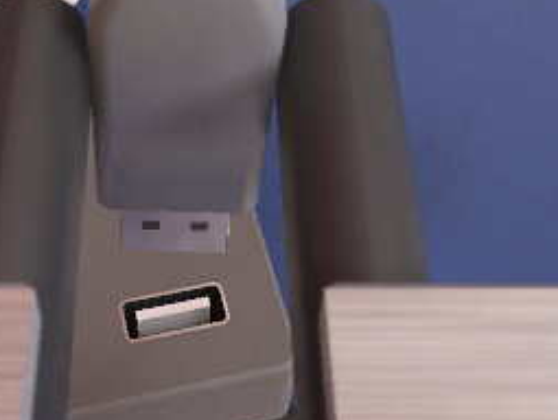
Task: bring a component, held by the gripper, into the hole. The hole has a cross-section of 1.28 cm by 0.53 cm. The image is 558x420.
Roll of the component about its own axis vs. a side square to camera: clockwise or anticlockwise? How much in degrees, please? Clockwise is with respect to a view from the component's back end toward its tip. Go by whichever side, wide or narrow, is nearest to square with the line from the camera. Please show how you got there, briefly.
Across its tip, its midline runs from (121, 234) to (226, 236)
Square to the camera, that would run from (121, 232) to (226, 238)
So it's rolled about 2° anticlockwise
=> anticlockwise, 2 degrees
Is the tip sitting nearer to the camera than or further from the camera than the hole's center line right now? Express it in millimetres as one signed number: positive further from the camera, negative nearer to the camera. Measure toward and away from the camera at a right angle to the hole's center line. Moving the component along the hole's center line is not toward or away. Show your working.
Tip at (173, 235), hole at (174, 311)
Gap along the axis ≈ 19.8 mm
Pushed straight in, it lands at (176, 316)
Its miss has a component of 5.1 px nearer to the camera
Scale that way ≈ 7.1 px/mm
Offset = 5.1 / 7.1 = 0.7 mm
=> -0.7
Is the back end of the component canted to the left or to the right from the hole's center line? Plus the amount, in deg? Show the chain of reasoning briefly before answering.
Tip at (173, 235)
30 mm back along its center line: (183, 66)
If it were straight, that would be at (168, 65)
The difference has a component of 14.6 px to the right
At about 10.75 px/mm, that's 14.6 / 10.75 = 1.4 mm
Its back end leans asin(1.4 / 30) = 3° that way, so its tip points to the left
=> right, 3 degrees
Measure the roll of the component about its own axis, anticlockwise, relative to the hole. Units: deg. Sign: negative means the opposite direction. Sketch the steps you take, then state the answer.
Across its tip, its midline runs from (121, 234) to (226, 236)
Matched to the hole, that would run from (121, 244) to (224, 226)
So it's rolled about 13° clockwise
=> -13
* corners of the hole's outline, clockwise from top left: (121, 303), (217, 284), (227, 320), (129, 340)
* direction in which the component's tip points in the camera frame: [-0.05, 0.65, 0.76]
